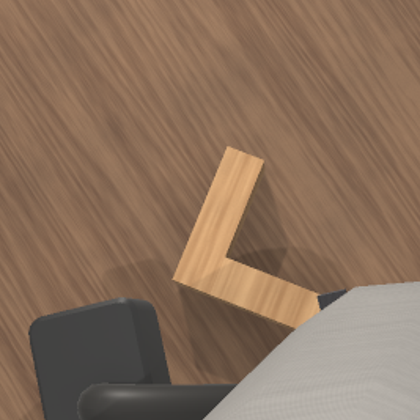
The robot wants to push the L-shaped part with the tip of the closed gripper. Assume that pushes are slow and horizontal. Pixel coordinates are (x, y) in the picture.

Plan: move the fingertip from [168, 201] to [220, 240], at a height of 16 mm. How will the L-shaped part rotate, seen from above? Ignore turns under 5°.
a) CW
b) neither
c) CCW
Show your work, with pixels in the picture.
In the picture, it goes mostly right.
The center of mass is at [247, 259].
The push's line passes through the center of mass.
Pushing right, through the center of mass, slides it with almost no turn.
Answer: b
